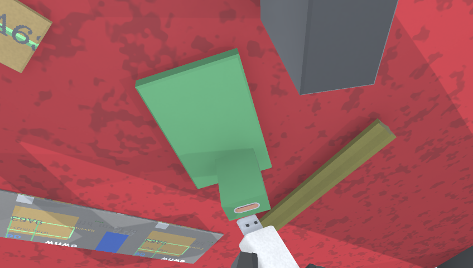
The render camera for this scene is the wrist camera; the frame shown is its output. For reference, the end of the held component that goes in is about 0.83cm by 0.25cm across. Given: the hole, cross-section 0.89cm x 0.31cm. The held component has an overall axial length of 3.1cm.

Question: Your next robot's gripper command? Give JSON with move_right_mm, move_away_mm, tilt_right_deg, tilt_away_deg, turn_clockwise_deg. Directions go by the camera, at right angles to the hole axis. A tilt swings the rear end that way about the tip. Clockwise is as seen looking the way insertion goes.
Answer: {"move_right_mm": 1.1, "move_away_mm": -0.1, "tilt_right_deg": -19, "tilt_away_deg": -10, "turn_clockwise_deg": -34}
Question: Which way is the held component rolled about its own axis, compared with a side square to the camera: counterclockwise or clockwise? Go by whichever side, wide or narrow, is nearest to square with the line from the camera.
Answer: Clockwise
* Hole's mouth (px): (246, 207)
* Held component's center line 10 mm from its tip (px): (260, 242)
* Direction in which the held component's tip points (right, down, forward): [-0.47, -0.68, 0.56]
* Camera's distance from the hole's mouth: 11.7 cm
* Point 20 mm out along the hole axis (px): (257, 260)
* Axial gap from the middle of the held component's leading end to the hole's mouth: 4.0 mm
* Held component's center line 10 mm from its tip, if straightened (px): (250, 243)
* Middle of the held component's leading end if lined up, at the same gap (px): (248, 217)
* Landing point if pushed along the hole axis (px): (244, 208)
